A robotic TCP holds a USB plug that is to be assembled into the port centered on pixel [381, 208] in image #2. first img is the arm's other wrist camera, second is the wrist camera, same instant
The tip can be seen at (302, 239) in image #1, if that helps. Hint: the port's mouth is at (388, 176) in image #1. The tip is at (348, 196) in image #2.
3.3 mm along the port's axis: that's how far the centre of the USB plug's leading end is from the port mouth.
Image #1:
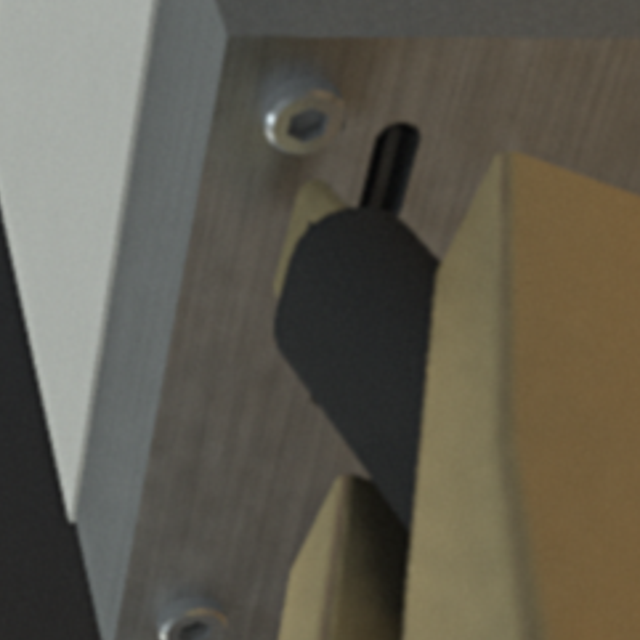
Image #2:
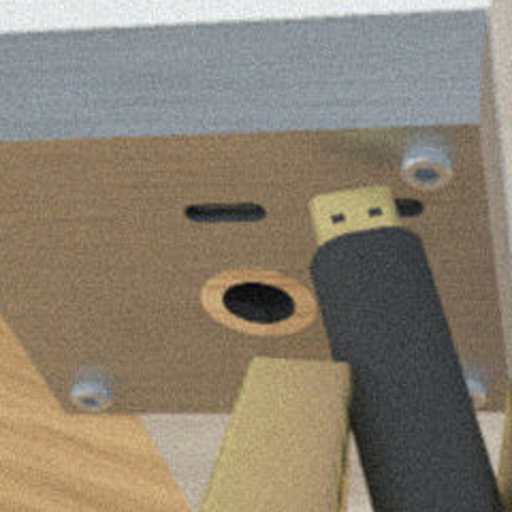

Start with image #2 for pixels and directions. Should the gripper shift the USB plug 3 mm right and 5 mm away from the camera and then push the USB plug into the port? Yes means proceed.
No. Swing the USB plug's tail end 18 deg left, pivoting on its tip. Turn it 10 deg counterclockwise, as seen from its tail end. Then make that move, and push it straight in.
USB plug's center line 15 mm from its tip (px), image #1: (391, 349)
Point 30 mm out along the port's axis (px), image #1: (525, 536)
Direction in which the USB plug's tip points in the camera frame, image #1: [-0.39, -0.45, 0.80]
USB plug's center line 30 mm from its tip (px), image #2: (424, 462)
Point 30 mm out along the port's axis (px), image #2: (355, 465)
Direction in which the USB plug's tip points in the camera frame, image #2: [-0.24, -0.85, 0.48]
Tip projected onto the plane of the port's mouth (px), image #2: (351, 170)
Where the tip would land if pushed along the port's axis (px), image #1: (290, 203)
